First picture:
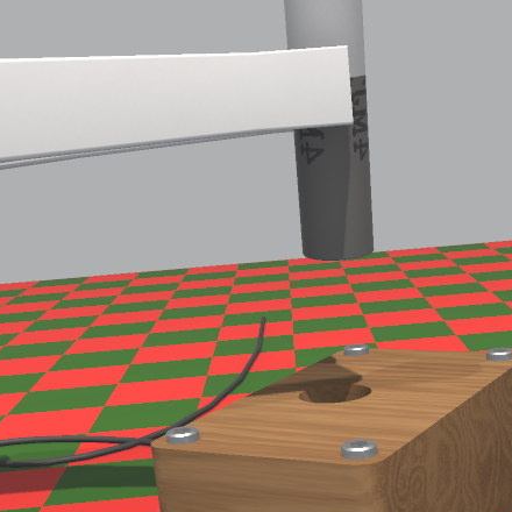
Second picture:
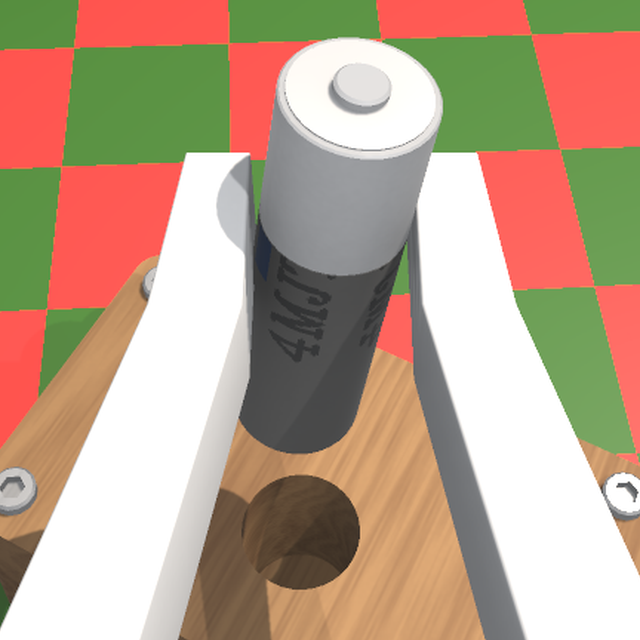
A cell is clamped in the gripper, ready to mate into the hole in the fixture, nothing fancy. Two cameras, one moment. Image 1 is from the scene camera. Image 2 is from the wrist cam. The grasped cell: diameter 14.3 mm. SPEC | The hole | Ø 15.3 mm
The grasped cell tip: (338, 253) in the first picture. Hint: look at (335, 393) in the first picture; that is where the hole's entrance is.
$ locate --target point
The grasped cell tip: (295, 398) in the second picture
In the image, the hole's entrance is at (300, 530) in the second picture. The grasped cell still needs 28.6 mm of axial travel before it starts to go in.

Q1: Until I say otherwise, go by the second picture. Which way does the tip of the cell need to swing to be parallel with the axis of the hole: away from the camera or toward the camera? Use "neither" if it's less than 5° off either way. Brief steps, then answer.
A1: If it were straight, the cell would be seen about 29° from end-on
It's seen about 31° from end-on
Its top leans 31 - 29 = 2° away from the camera, so its tip points toward the camera
=> neither

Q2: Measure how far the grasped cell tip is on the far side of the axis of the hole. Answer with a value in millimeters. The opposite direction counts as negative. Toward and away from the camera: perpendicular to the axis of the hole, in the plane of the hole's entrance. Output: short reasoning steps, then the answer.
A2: The second picture: tip at (295, 398), hole at (300, 530)
The first picture: tip at (338, 253), hole at (335, 393)
Let g be the gap along the axis, d the offset away from the second picture's camera, and s the offset to the right in the second picture
s ≈ -0.8 mm
In the second picture it looks 14.2 mm out along the axis: 0.4 g + 0.92 d + 0.01 s = 14.2
In the first picture it looks 27.9 mm out along the axis: 0.97 g - 0.01 d - 0.25 s = 27.9
Solving: g = 28.6 mm, d = 3.0 mm
=> 3.0

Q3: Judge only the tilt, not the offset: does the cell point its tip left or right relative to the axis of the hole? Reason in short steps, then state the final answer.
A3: Tip at (295, 398)
50 mm back along its center line: (360, 92)
If it were straight, that would be at (297, 98)
The difference has a component of 63.4 px right
At about 11.89 px/mm, that's 63.4 / 11.89 = 5.3 mm
Its top leans asin(5.3 / 50) = 6° that way, so its tip points left
=> Left
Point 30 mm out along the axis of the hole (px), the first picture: (322, 248)
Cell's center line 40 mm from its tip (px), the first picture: (325, 40)
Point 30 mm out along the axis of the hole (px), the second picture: (302, 416)
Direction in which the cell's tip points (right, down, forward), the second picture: [-0.13, 0.69, 0.72]
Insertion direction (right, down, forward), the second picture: [-0.02, 0.67, 0.74]
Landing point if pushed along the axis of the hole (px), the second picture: (294, 508)
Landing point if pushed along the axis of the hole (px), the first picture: (349, 391)
